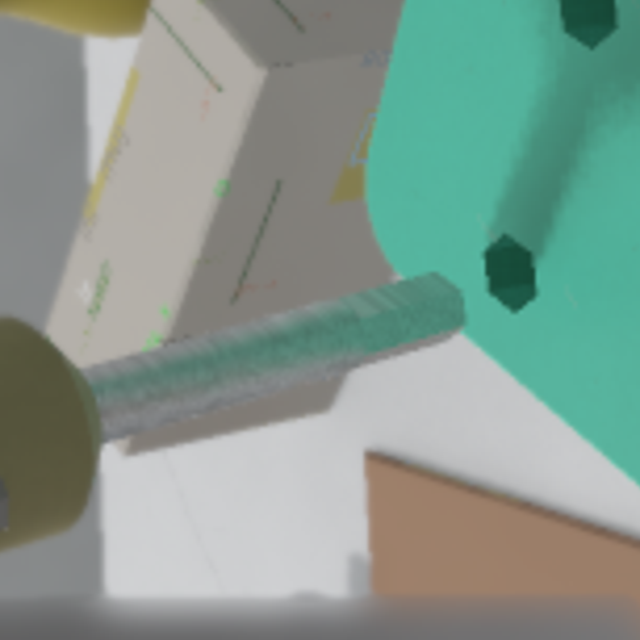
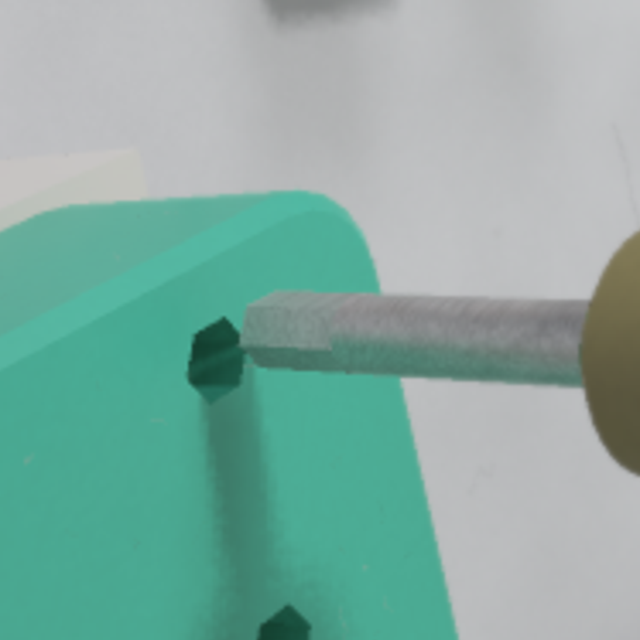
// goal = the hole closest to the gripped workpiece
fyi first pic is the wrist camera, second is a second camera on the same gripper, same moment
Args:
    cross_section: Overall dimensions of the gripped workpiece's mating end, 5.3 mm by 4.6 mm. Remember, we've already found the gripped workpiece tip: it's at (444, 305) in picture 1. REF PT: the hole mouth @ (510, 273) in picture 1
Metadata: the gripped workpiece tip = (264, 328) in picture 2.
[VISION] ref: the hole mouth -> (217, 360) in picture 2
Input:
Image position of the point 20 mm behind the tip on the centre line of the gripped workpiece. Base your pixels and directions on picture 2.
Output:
(463, 338)
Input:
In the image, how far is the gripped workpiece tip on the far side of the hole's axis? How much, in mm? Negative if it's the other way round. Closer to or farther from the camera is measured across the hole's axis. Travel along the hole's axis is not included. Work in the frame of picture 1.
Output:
+1.7
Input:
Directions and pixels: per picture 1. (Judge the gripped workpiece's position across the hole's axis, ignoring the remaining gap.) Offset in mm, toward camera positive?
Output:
-1.7 mm
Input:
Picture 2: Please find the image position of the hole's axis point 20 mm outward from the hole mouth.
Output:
(427, 358)
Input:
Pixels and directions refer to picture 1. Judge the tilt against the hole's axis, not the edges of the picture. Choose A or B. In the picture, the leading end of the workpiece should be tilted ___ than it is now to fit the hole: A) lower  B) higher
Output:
A
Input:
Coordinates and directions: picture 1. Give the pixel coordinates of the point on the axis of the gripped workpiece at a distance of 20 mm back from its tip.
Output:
(229, 367)
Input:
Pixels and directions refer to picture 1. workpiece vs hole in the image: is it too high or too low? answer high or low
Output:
low
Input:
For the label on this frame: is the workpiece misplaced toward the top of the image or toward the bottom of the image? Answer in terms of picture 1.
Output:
Bottom
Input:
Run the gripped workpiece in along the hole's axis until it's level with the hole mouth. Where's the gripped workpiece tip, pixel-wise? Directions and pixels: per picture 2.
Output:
(215, 329)
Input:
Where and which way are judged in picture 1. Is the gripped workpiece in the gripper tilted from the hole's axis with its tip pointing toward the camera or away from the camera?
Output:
away
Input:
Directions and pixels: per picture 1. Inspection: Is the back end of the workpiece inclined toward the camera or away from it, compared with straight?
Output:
The back end is inclined 4° toward the camera.
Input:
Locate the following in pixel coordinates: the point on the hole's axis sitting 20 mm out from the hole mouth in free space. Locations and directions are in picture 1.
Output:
(281, 319)
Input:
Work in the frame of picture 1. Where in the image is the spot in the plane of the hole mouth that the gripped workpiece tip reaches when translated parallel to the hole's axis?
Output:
(499, 294)
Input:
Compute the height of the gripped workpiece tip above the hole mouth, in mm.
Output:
5.0
